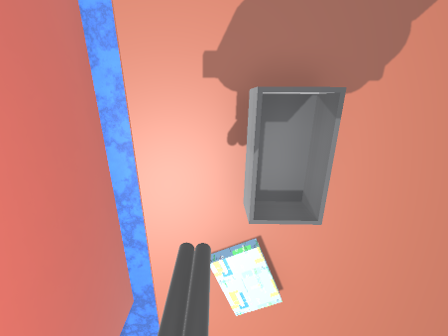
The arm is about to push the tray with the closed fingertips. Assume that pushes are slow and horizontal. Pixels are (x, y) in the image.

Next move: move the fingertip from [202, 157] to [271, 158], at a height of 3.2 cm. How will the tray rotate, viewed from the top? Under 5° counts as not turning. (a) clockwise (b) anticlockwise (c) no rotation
c
